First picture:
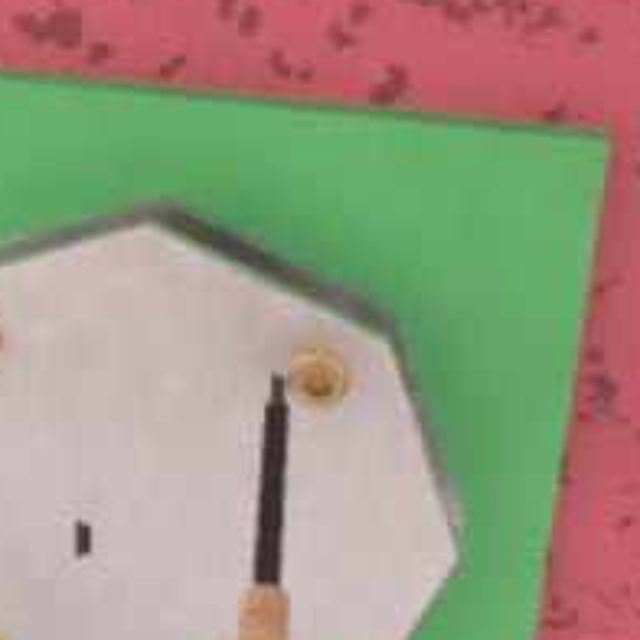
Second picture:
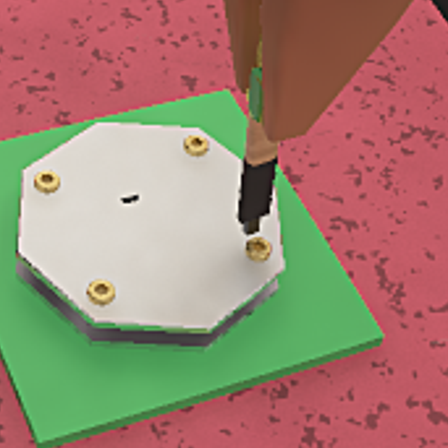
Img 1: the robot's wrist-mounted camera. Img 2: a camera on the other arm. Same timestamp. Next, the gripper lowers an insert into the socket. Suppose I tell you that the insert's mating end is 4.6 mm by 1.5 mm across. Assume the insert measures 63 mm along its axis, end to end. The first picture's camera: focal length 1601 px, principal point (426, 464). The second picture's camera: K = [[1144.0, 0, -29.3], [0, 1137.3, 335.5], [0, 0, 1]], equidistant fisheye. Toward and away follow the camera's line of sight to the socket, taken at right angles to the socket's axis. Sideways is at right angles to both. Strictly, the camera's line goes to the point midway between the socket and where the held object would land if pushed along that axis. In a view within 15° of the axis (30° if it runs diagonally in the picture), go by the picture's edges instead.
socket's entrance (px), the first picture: (83, 539)
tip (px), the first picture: (278, 387)
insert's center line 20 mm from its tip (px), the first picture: (270, 513)
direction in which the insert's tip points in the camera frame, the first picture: [-0.03, -0.64, 0.77]
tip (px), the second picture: (251, 232)
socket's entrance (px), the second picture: (130, 199)
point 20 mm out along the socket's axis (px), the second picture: (137, 144)
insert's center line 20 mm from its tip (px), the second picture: (256, 188)
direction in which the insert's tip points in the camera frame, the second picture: [0.15, 0.43, 0.89]
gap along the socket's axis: 2.9 mm
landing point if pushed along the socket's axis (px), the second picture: (249, 239)
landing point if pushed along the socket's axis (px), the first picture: (281, 374)

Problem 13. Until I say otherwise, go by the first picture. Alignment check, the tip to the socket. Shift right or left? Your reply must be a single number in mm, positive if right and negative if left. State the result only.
-14.0

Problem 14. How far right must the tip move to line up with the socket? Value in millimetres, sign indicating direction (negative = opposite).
-14.0

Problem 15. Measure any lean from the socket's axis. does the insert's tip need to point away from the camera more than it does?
yes

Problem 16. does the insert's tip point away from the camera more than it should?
no

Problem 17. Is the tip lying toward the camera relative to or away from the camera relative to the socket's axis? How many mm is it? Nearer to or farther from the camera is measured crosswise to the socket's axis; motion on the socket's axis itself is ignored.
28.3 mm toward

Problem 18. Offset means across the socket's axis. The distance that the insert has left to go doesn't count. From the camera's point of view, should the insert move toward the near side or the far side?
Toward the far side.

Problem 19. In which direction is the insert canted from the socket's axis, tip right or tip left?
left

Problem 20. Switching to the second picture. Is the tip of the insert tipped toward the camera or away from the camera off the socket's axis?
away

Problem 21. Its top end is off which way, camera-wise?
Toward the camera.

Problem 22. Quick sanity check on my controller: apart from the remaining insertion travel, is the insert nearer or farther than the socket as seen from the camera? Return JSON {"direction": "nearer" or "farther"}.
{"direction": "nearer"}

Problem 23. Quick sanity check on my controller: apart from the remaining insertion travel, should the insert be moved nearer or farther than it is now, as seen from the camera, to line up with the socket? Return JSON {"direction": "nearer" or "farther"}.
{"direction": "farther"}
